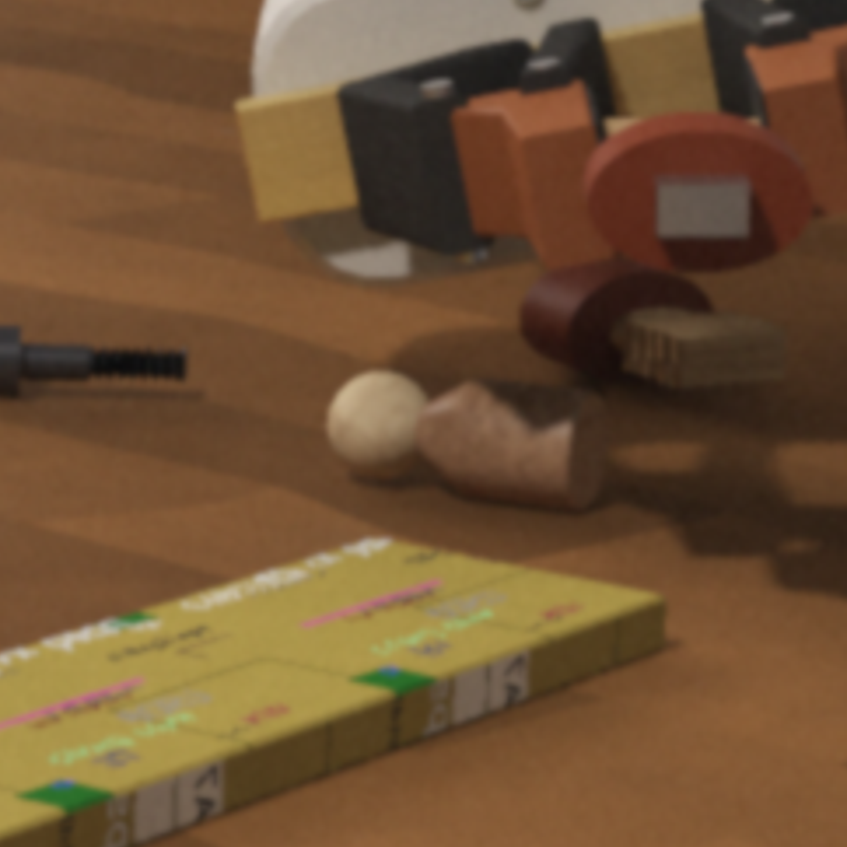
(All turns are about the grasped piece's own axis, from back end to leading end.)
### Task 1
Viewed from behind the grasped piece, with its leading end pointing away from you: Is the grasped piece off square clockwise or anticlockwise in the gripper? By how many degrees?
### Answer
anticlockwise, 11 degrees

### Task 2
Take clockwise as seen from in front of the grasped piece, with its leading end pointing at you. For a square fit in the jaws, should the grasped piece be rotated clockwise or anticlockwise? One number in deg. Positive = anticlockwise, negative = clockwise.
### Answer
11

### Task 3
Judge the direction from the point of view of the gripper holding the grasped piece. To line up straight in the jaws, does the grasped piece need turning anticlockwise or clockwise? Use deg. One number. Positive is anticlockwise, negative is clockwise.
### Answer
-11
